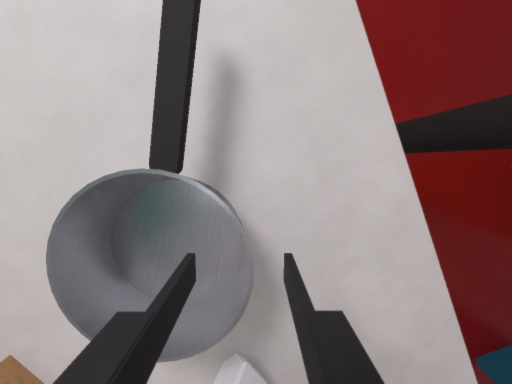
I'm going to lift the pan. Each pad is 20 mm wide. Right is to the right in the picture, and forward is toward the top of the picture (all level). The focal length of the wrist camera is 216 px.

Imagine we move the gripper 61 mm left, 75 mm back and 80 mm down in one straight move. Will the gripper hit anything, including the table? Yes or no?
Yes

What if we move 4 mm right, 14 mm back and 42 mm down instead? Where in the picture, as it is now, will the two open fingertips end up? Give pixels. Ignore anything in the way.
(213, 258) and (281, 258)

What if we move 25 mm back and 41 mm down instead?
(209, 269) and (276, 269)
